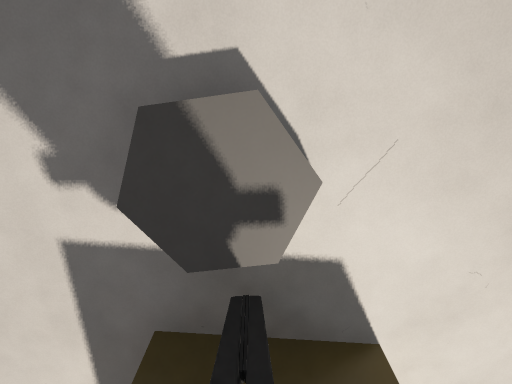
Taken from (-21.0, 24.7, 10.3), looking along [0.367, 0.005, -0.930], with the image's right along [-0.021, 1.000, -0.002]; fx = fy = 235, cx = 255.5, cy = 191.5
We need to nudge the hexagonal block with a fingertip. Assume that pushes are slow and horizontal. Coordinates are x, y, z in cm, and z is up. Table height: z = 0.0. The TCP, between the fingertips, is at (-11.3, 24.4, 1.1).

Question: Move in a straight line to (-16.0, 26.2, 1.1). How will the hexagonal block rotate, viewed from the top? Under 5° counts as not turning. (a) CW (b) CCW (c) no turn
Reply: b

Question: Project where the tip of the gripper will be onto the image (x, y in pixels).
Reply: (287, 221)

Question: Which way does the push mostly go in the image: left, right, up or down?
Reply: up
